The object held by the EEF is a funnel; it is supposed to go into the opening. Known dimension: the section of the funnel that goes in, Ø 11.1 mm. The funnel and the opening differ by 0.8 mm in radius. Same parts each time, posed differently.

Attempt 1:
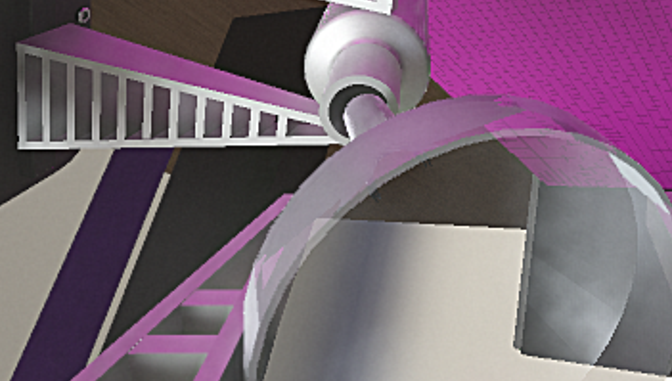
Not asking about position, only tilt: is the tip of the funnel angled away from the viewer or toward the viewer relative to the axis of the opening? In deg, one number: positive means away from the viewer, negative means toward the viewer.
5
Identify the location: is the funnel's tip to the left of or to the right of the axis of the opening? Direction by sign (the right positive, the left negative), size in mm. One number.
1

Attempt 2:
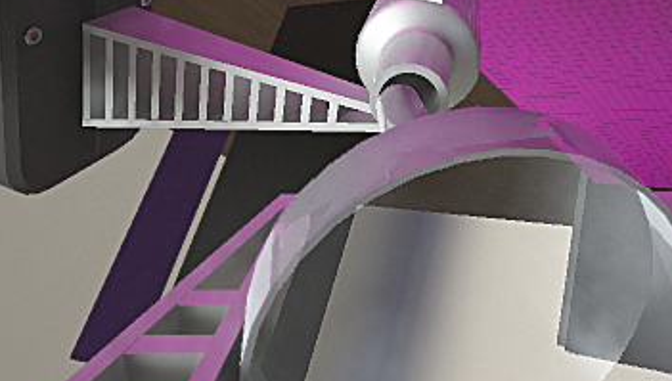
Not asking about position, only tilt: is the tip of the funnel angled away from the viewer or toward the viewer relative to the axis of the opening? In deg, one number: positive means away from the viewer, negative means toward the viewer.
4
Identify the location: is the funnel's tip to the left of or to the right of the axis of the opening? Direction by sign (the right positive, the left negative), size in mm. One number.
-2

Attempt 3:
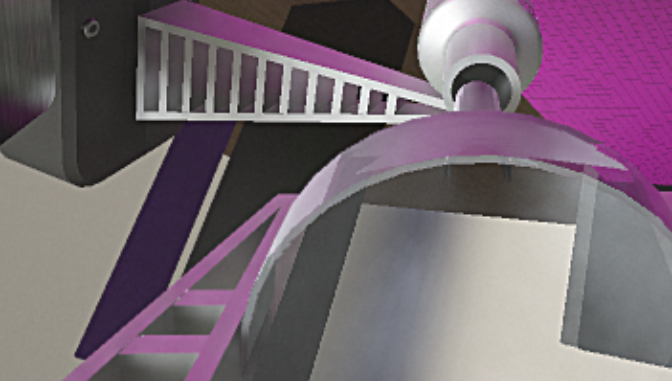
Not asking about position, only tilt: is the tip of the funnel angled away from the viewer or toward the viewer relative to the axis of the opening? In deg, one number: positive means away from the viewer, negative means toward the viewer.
0
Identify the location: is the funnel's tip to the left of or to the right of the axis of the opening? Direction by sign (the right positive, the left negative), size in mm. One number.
-1

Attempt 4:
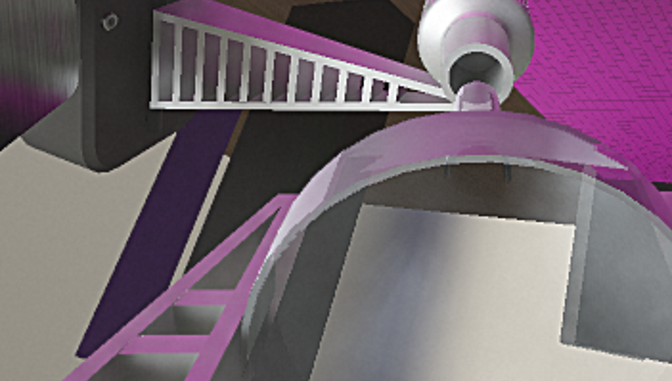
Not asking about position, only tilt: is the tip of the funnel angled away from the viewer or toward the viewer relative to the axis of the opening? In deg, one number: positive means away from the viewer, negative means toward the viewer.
0
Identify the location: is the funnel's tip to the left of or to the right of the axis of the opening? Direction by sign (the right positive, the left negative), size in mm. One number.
0

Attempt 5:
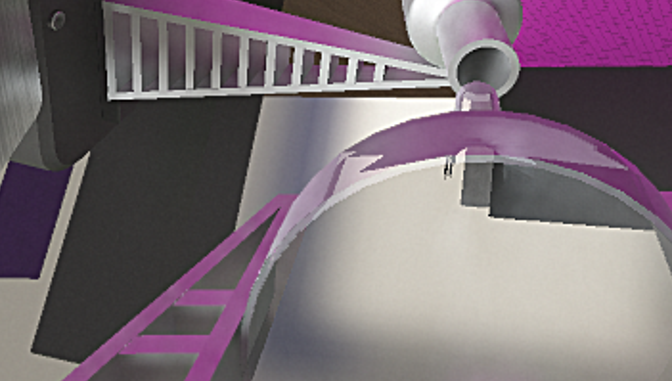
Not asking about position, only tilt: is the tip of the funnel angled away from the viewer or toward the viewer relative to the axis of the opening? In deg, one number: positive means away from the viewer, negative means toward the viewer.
13
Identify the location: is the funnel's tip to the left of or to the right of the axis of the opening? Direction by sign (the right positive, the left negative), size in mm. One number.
-4

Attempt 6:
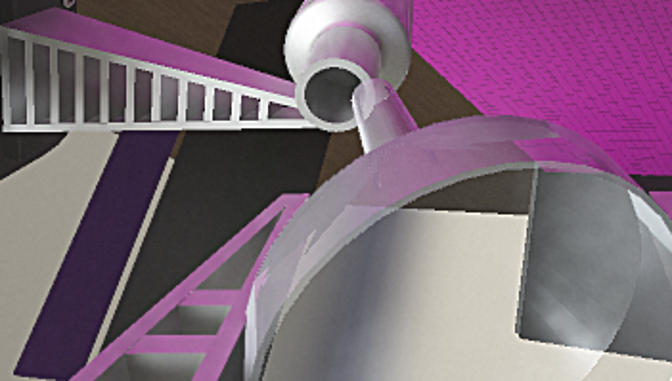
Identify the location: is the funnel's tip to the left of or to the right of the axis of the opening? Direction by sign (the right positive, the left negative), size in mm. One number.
8
